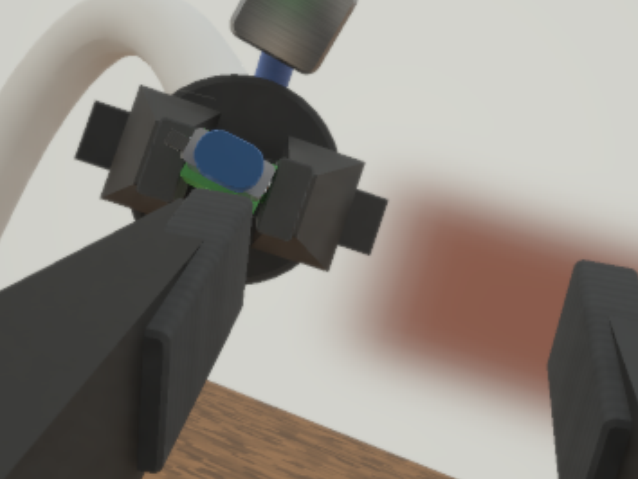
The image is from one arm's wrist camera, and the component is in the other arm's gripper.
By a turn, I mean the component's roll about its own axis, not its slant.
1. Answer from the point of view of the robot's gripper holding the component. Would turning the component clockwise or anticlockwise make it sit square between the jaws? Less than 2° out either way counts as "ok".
clockwise
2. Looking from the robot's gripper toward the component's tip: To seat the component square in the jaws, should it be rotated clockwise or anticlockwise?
clockwise
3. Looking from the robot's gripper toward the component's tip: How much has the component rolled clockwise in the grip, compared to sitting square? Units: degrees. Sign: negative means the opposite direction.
-9
